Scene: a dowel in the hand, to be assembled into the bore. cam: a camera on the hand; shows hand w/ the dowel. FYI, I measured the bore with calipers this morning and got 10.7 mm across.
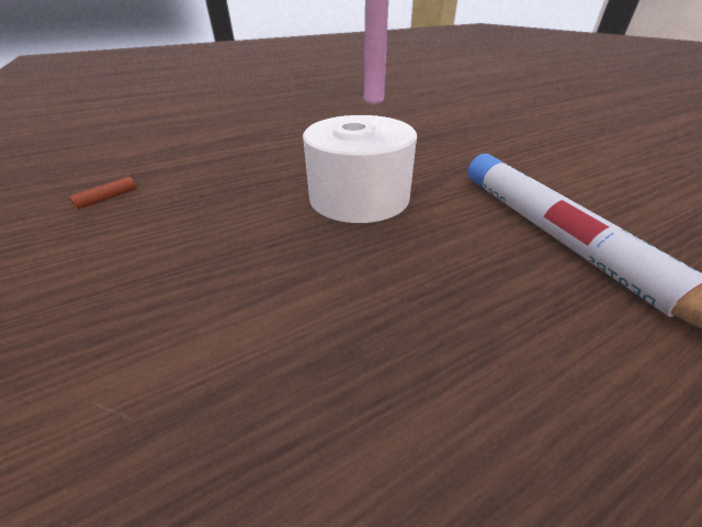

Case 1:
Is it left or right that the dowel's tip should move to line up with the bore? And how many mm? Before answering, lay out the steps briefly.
Bottom at (373, 101), bore at (353, 126)
Gap along the axis ≈ 10.1 mm
Pushed straight in, it lands at (373, 126)
Its miss has a component of 19.3 px right
Scale that way ≈ 2.27 px/mm
Offset = 19.3 / 2.27 = 8.5 mm
Answer: 8.5 mm left

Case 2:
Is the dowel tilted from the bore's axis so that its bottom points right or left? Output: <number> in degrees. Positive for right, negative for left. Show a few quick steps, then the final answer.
Bottom at (373, 101)
30 mm back along its center line: (376, 12)
If it were straight, that would be at (376, 12)
The difference has a component of 0.0 px left
At about 2.77 px/mm, that's 0.0 / 2.77 = 0.0 mm
Its tail end leans asin(0.0 / 30) = 0° that way
Answer: 0

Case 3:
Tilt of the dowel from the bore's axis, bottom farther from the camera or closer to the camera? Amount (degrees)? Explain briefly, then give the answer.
If it were straight, the dowel would be seen about 76° from end-on
It's seen about 76° from end-on
Its tail end leans 76 - 76 = 0°
Answer: 0 degrees
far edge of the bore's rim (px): (354, 122)
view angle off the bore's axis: 73 degrees
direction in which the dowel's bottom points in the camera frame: [0.01, 0.77, 0.64]
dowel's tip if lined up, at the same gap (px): (353, 101)
